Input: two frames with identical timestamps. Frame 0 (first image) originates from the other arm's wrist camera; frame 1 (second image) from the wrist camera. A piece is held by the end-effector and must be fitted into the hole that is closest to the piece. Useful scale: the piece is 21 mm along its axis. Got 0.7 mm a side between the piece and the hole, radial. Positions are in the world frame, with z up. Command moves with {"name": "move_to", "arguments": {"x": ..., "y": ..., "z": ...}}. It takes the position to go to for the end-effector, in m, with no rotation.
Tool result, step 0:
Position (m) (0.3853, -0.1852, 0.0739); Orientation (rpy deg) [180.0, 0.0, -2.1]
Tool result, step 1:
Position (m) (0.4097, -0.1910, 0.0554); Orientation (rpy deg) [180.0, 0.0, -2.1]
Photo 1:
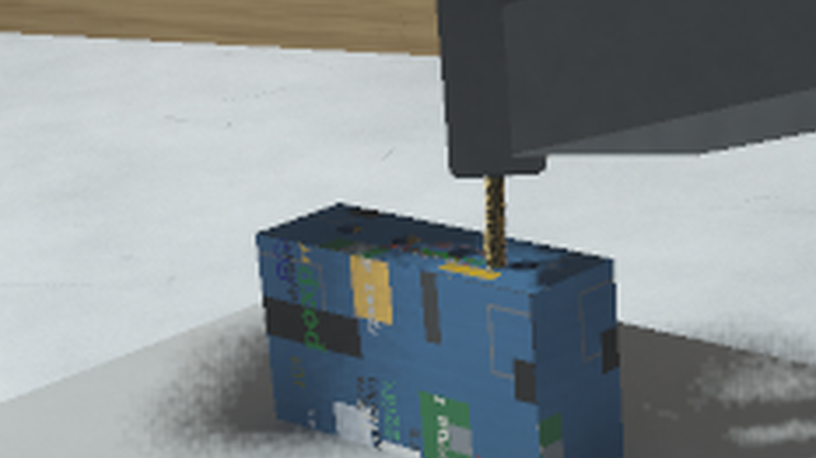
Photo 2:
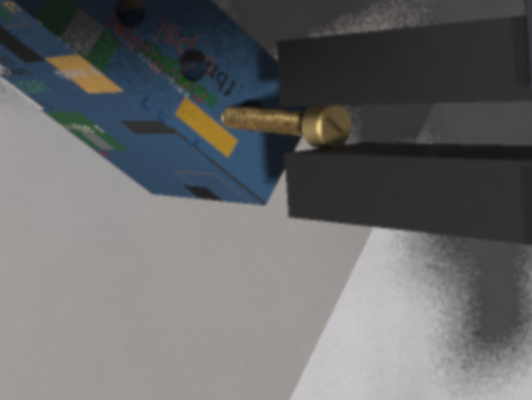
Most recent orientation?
[180.0, 0.0, -2.1]
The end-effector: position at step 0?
(0.3853, -0.1852, 0.0739)
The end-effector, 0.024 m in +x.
{"name": "move_to", "arguments": {"x": 0.4337, "y": -0.1910, "z": 0.0554}}
